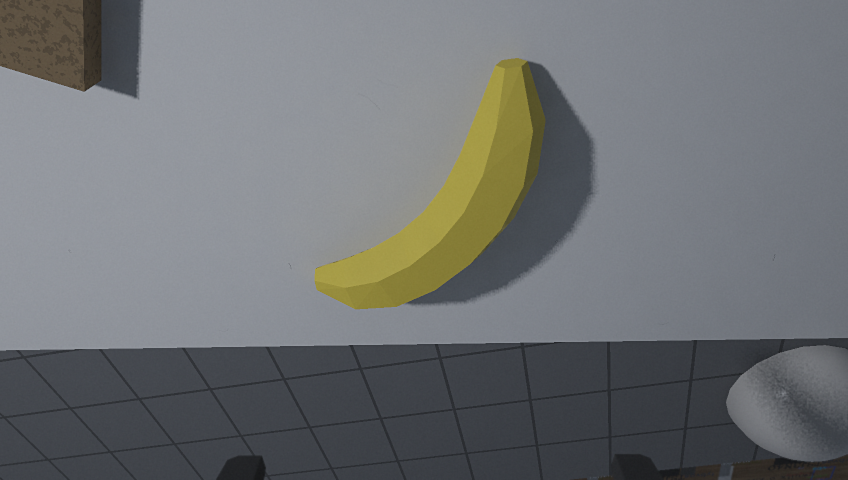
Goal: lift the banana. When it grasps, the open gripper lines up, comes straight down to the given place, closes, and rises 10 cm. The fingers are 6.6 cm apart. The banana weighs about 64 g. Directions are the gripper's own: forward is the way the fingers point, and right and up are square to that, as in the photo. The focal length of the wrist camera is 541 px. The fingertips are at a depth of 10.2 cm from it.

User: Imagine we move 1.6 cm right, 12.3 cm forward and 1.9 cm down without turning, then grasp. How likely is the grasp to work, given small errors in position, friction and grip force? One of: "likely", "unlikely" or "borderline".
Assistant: borderline

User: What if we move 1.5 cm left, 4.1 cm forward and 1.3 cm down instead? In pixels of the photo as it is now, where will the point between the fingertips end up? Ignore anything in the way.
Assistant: [380, 349]
